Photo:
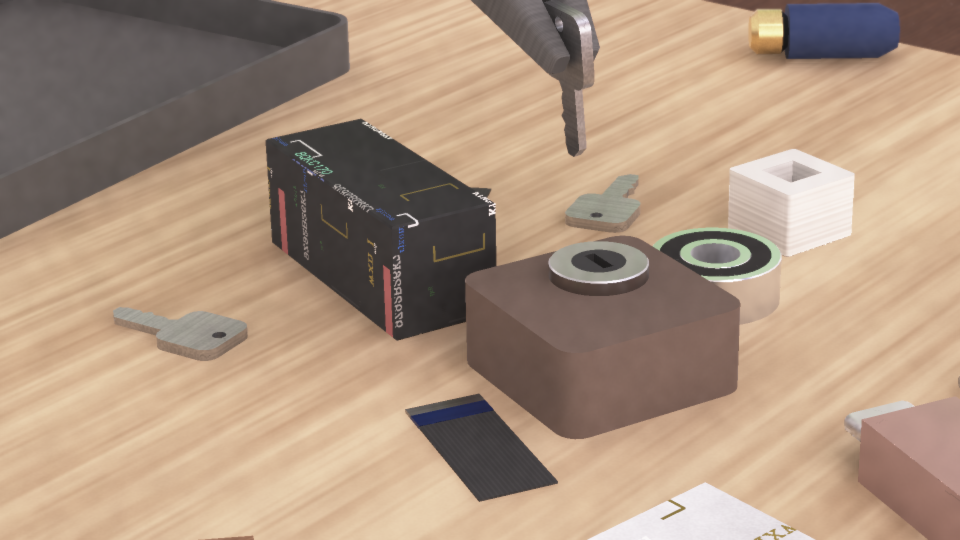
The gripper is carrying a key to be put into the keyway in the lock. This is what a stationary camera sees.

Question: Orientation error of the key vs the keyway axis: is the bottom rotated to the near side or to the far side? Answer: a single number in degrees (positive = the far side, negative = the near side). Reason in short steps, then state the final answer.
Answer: If it were straight, the key would be seen about 69° from end-on
It's seen about 66° from end-on
Its top leans 69 - 66 = 3° to the near side, so its bottom points to the far side
Final answer: +3
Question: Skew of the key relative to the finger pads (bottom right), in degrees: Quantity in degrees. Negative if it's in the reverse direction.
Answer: +5
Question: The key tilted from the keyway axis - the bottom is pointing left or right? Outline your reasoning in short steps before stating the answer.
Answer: Bottom at (574, 154)
30 mm back along its center line: (566, 49)
If it were straight, that would be at (574, 46)
The difference has a component of 8.0 px left
At about 3.85 px/mm, that's 8.0 / 3.85 = 2.1 mm
Its top leans asin(2.1 / 30) = 4° that way, so its bottom points right
Final answer: right
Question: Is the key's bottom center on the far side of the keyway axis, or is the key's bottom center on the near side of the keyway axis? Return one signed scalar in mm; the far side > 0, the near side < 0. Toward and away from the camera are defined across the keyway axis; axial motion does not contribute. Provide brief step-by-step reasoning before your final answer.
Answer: Bottom at (574, 154), keyway at (598, 261)
Gap along the axis ≈ 29.7 mm
Pushed straight in, it lands at (574, 256)
Its miss has a component of 4.9 px to the far side
Scale that way ≈ 1.52 px/mm
Offset = 4.9 / 1.52 = 3.2 mm
Final answer: +3.2
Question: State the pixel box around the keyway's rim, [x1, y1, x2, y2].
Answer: [584, 253, 613, 268]
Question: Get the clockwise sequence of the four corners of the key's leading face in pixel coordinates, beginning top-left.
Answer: (568, 153), (575, 151), (581, 154), (573, 157)
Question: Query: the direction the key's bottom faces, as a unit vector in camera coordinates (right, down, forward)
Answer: [0.09, 0.89, 0.45]
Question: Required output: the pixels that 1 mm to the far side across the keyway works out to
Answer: 1.5
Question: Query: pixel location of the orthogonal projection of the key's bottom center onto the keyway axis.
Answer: (599, 158)
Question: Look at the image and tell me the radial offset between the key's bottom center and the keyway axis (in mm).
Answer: 7.2 mm
